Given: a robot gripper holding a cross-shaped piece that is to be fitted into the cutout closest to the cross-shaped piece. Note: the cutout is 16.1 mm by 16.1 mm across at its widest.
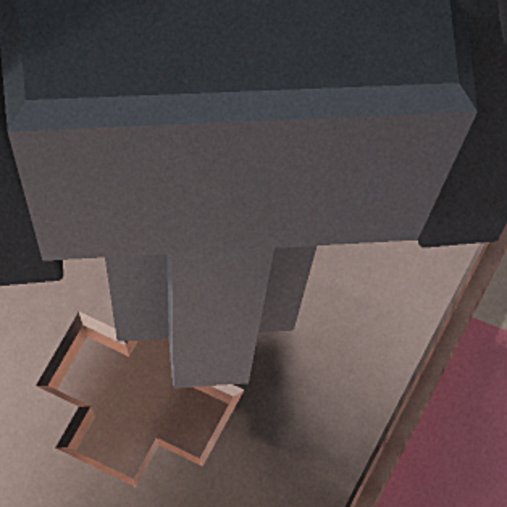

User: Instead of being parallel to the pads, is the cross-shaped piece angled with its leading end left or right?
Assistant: Left
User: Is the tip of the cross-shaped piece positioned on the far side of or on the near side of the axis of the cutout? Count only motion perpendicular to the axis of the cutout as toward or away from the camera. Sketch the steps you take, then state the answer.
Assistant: Leading end at (202,301), cutout at (140,388)
Gap along the axis ≈ 7.2 mm
Pushed straight in, it lands at (207,334)
Its miss has a component of 39.2 px to the far side
Scale that way ≈ 9.87 px/mm
Offset = 39.2 / 9.87 = 4.0 mm
So: Far side
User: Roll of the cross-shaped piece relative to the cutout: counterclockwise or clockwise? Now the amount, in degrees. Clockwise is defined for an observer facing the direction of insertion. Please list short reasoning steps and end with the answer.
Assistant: Across its leading end, its midline runs from (118,306) to (285,296)
Matched to the cutout, that would run from (127,261) to (276,340)
So it's rolled about 33° counterclockwise
So: Counterclockwise, 33°
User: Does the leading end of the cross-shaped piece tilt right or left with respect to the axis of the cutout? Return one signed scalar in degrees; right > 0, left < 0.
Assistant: -3
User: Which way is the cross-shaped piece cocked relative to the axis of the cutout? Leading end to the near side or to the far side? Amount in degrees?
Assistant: Far side, 8°
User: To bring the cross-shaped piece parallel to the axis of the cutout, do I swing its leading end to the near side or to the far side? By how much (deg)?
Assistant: Near side, 8°
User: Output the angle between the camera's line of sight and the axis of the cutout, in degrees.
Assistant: 23°
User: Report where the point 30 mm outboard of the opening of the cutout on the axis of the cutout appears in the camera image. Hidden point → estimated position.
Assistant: (94,234)
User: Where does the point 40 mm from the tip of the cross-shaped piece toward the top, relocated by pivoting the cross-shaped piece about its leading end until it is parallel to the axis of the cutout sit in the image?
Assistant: (158,24)
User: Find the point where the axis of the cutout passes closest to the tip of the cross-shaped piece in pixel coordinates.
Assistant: (130,357)
